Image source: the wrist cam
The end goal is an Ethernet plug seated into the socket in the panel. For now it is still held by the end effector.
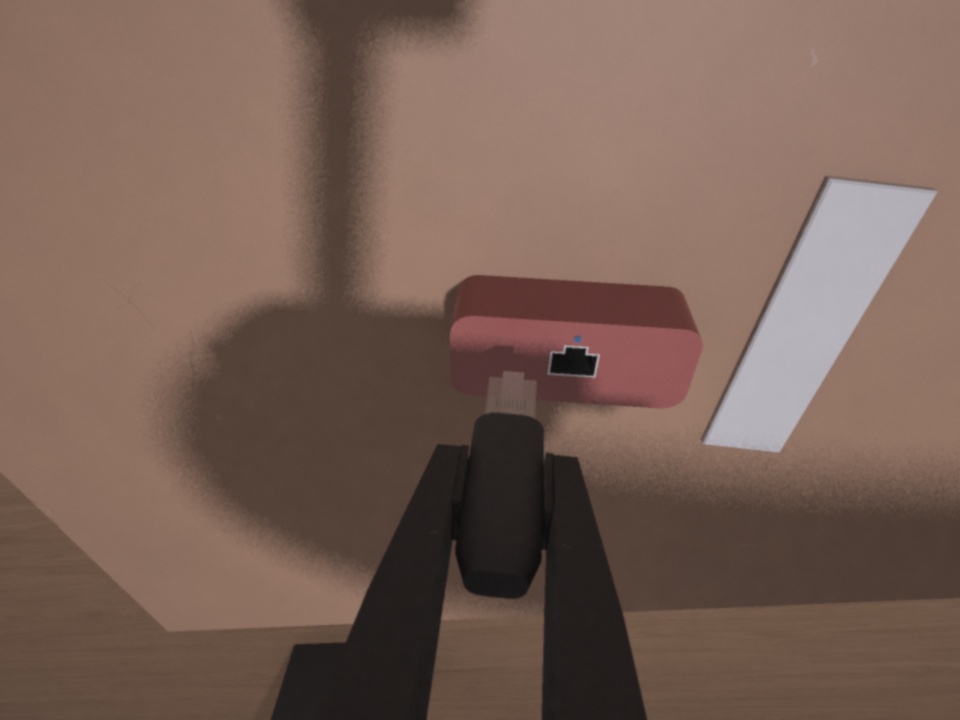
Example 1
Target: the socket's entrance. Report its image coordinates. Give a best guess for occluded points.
(573, 364)

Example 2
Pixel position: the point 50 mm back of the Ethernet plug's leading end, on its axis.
(497, 566)

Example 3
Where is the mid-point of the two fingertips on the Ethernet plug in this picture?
(505, 467)

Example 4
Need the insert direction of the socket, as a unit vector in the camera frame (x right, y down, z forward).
[0.06, -0.62, 0.78]

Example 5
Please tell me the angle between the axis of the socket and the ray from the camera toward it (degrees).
39°

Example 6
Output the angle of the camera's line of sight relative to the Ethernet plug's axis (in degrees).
40°

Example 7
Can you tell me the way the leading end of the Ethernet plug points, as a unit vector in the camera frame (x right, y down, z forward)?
[0.10, -0.61, 0.79]

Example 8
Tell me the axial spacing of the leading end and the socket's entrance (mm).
14 mm

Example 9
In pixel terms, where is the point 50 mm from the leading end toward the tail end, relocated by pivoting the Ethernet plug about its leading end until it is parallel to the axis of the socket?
(506, 568)

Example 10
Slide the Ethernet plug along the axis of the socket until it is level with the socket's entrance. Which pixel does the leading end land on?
(513, 355)

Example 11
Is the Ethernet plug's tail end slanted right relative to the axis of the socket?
No

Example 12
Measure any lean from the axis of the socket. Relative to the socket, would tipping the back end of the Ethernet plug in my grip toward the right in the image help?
Yes

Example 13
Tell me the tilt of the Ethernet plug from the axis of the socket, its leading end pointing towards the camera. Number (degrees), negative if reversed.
-1

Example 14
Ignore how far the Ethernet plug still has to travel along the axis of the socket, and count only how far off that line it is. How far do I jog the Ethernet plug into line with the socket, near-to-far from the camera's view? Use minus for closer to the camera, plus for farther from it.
+4 mm

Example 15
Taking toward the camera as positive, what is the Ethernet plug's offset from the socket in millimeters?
4 mm

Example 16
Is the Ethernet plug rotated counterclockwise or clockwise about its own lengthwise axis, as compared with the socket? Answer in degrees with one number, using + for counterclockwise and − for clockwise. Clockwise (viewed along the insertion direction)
0
